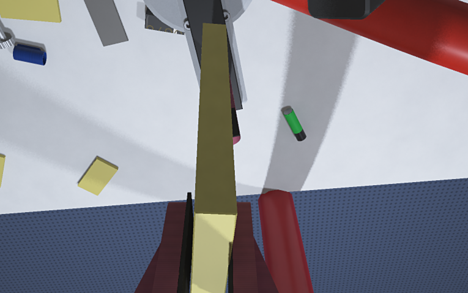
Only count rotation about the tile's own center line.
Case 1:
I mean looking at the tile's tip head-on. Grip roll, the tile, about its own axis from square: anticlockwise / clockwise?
anticlockwise

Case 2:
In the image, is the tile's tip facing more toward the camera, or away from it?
away
